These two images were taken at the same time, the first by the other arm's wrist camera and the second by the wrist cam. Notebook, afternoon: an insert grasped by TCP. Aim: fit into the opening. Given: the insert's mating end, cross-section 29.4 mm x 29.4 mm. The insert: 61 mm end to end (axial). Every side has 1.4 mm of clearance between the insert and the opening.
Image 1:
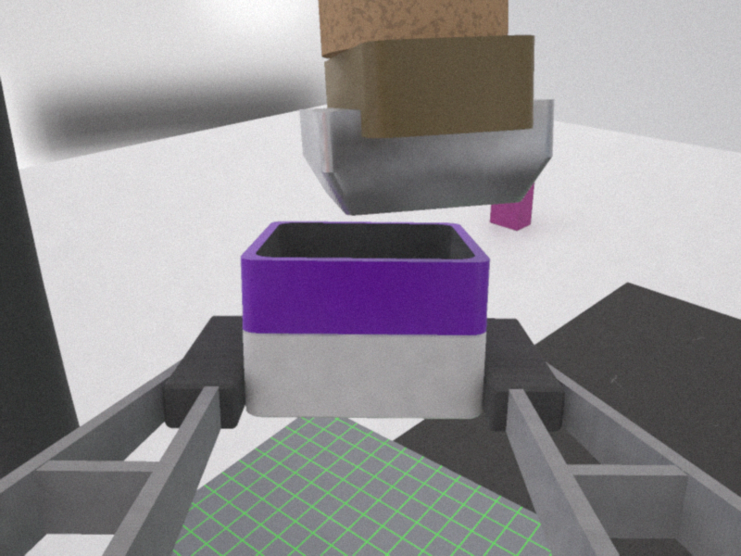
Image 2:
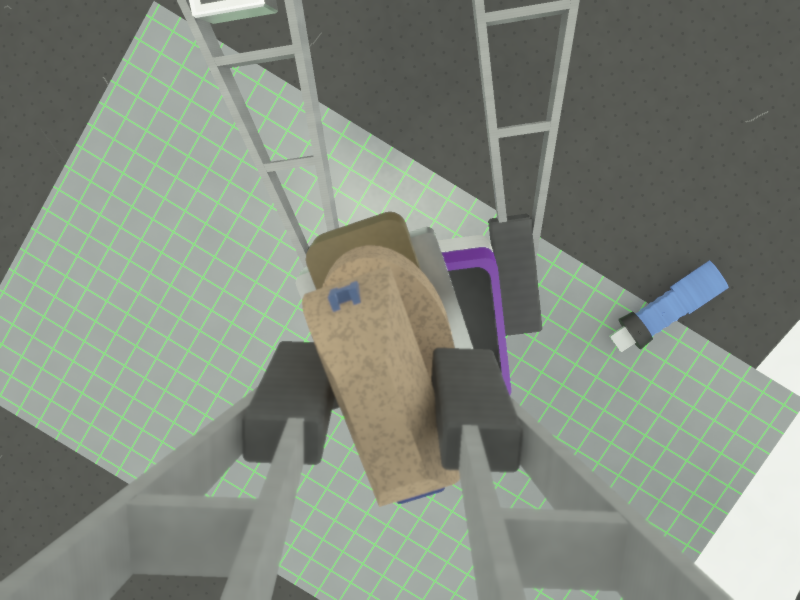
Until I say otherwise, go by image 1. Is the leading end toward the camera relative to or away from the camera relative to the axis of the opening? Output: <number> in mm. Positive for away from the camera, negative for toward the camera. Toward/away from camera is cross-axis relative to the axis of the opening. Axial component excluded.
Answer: -13

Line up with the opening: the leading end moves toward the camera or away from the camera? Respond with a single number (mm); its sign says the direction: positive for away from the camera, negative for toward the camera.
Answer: 13

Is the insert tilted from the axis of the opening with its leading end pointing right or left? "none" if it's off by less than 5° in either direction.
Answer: none

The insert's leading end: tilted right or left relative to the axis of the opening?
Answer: Right

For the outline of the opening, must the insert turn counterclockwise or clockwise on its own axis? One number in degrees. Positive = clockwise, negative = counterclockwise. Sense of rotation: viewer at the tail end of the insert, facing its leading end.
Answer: 10.2

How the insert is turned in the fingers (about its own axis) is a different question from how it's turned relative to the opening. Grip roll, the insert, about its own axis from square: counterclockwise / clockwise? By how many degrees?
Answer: Counterclockwise, 21.4°

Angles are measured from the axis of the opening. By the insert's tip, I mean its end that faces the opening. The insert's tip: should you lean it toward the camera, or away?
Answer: toward

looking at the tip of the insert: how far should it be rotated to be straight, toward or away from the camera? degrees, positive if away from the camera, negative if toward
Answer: -2.0°

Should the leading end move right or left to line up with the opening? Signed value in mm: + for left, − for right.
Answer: 8

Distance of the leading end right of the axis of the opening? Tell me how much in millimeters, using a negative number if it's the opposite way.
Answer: 8

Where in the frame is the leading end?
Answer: (415, 196)

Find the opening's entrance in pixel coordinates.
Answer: (365, 238)

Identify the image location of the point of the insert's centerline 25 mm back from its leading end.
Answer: (409, 10)

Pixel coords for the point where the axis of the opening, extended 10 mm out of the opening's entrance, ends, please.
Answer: (366, 177)

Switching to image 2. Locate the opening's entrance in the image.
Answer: (428, 339)

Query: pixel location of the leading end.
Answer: (388, 304)

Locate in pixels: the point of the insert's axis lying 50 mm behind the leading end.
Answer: (383, 395)

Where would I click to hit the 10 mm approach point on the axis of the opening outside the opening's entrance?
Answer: (427, 356)

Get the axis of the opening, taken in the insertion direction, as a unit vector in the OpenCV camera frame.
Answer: [0.05, -0.31, 0.95]

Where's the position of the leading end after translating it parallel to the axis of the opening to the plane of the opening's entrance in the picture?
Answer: (390, 292)

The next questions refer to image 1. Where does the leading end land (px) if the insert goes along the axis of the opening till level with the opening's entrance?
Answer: (413, 254)

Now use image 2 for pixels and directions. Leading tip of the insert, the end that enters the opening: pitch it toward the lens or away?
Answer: Toward the lens

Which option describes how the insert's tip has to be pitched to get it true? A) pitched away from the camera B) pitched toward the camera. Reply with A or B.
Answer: B
